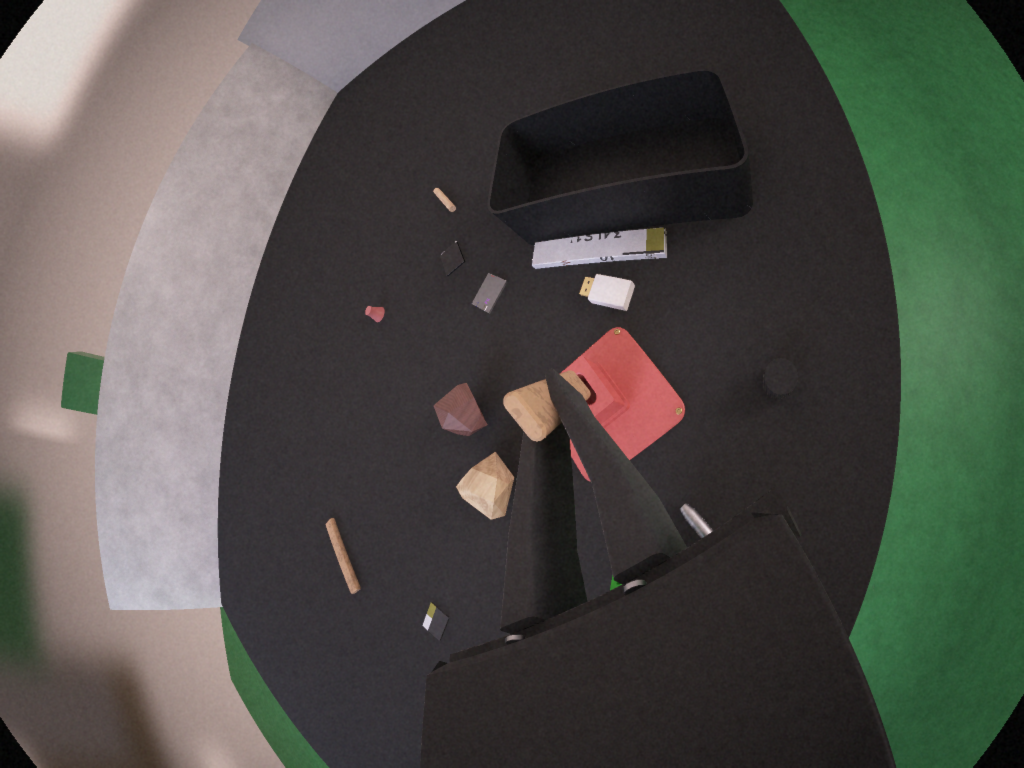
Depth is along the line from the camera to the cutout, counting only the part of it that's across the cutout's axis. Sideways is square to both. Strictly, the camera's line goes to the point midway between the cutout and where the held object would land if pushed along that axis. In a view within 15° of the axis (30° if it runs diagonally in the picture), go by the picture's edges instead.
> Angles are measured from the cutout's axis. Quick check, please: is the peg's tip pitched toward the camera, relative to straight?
No
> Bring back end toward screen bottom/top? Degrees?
Toward screen top, 10°
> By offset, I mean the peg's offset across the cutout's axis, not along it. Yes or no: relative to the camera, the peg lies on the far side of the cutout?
No
